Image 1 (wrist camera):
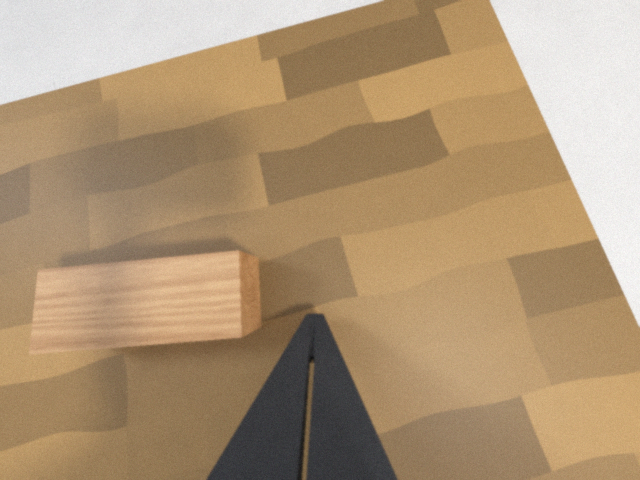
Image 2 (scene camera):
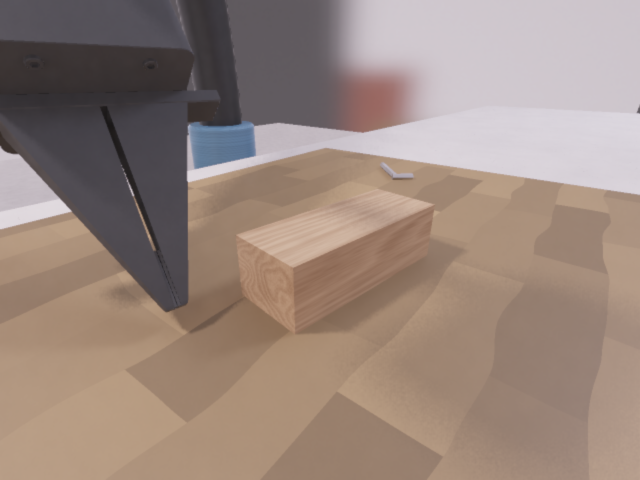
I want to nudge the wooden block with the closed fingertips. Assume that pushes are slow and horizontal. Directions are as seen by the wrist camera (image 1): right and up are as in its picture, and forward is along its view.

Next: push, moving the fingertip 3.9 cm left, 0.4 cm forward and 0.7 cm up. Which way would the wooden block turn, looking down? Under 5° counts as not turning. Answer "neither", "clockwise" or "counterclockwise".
neither

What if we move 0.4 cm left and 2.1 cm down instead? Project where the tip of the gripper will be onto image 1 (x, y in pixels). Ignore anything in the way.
[306, 362]
